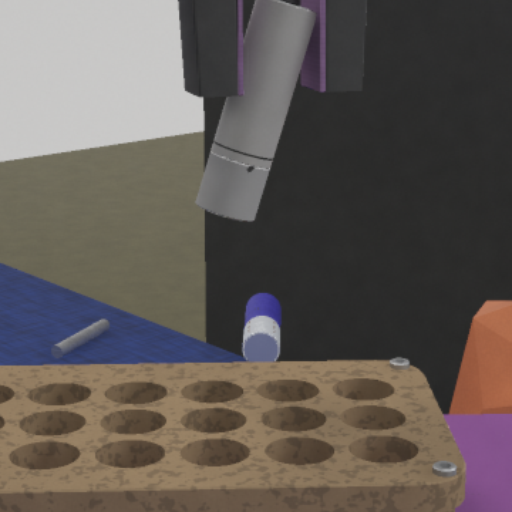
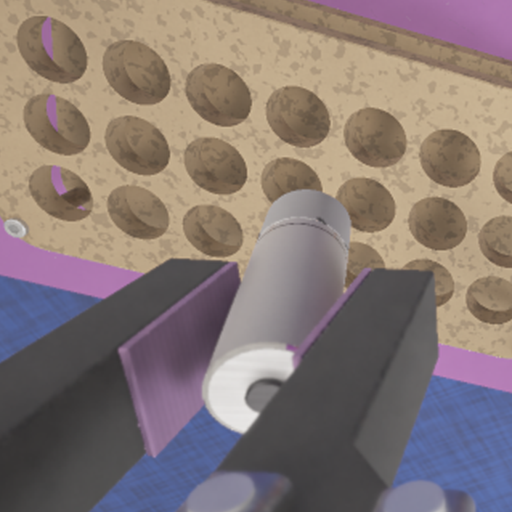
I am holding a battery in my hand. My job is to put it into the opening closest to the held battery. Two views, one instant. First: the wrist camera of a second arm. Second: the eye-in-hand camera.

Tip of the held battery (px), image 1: (224, 212)
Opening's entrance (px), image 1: (212, 391)
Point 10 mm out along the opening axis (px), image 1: (211, 352)
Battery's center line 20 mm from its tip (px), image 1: (249, 130)
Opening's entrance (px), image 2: (375, 138)
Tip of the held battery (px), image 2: (309, 224)
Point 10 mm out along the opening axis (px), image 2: (360, 150)
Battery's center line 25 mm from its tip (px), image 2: (293, 291)
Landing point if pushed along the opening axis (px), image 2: (387, 150)
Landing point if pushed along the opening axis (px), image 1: (225, 394)
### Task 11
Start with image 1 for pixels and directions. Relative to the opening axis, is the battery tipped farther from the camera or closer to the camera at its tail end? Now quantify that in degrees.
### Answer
4° farther
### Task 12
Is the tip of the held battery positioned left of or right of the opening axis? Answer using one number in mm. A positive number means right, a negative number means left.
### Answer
3.2
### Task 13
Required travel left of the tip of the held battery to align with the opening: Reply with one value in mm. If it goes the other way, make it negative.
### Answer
3.2
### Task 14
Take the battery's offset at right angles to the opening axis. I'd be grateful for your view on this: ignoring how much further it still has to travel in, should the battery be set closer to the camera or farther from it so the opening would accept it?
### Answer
farther
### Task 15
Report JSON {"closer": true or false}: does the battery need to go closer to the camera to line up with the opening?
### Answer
{"closer": false}
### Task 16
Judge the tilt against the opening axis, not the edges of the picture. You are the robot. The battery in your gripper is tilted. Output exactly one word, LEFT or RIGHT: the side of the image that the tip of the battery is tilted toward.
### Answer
LEFT
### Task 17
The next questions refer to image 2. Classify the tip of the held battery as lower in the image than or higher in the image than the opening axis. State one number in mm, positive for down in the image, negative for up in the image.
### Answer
3.0
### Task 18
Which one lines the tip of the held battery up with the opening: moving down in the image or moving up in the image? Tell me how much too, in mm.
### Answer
3.0 mm up
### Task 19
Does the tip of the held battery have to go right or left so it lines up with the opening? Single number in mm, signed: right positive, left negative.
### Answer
-2.4
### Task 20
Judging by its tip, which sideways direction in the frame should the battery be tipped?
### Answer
Right
